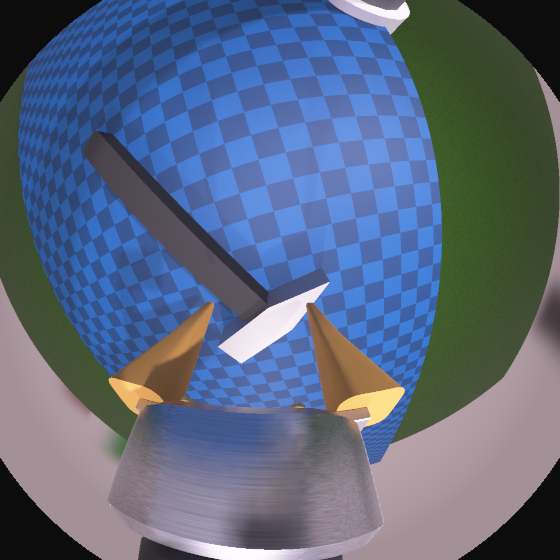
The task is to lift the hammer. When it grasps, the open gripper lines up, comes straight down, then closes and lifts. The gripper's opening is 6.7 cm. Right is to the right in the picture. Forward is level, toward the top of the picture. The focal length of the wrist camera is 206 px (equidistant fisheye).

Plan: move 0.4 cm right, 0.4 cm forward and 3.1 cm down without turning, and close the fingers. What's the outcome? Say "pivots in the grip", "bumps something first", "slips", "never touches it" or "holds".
bumps something first
